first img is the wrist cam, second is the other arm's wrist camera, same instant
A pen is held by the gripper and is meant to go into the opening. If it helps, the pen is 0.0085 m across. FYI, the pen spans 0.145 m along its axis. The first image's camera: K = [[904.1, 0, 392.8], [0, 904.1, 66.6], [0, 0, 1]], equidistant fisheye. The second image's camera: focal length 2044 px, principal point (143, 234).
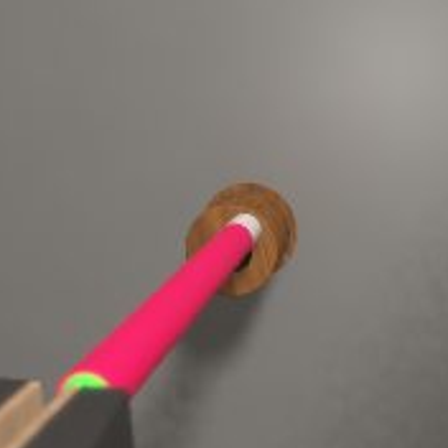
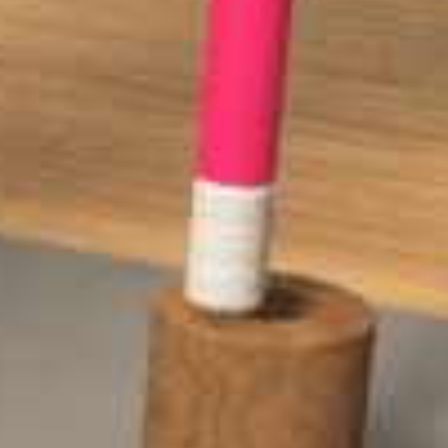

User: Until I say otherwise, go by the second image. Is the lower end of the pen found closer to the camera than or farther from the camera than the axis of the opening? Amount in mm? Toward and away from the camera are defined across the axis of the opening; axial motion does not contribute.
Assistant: closer, 6 mm
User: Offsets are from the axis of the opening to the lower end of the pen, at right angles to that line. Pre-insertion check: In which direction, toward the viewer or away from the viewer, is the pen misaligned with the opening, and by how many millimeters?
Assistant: Toward the viewer, 6 mm
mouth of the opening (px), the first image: (230, 251)
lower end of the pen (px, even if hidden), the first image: (245, 229)
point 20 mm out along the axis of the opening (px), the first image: (215, 267)
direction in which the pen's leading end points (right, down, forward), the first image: [0.00, 0.00, 1.00]
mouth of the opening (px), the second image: (265, 303)
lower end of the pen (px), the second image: (224, 305)
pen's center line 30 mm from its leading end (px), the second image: (248, 33)
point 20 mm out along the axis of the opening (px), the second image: (281, 129)
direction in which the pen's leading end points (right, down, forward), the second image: [-0.07, 0.95, 0.29]
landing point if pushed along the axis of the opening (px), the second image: (222, 318)
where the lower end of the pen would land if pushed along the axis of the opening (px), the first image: (246, 228)
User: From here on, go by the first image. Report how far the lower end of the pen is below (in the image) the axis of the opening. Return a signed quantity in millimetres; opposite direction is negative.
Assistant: -6
